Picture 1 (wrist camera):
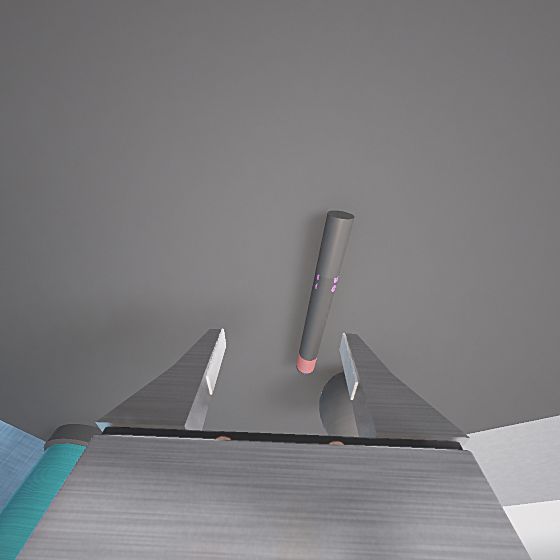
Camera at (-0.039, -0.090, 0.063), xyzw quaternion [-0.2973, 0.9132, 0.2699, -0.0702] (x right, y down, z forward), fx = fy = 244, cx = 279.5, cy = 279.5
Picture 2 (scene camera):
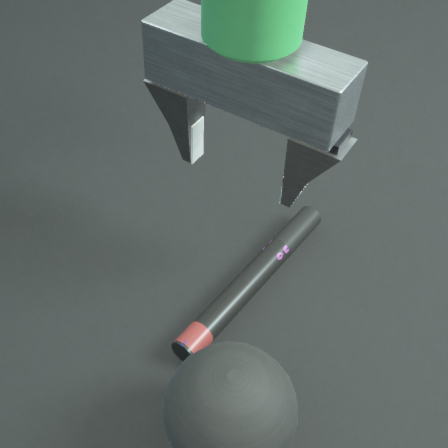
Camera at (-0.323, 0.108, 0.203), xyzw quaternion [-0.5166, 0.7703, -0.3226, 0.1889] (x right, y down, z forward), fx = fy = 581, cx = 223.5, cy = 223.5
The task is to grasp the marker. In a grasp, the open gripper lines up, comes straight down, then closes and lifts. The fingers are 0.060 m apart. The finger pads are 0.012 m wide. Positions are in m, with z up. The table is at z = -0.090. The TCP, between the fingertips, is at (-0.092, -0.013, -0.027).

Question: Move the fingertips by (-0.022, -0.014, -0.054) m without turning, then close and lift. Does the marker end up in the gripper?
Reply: Yes

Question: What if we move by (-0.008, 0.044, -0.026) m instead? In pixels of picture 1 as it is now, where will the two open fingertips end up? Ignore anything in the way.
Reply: (213, 350) and (299, 353)

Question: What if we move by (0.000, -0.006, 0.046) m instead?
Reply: (204, 422) and (377, 429)

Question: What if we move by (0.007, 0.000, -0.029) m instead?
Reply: (225, 297) and (324, 301)

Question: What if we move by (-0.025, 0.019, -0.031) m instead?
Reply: (253, 335) and (340, 338)
